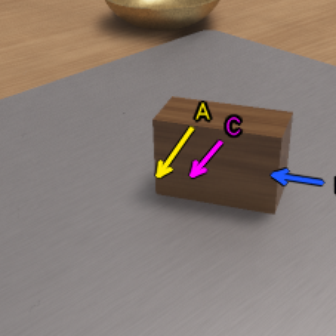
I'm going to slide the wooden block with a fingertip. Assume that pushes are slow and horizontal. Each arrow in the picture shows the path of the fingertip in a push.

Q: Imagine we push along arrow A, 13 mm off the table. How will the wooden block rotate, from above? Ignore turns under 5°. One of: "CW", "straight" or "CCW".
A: CCW
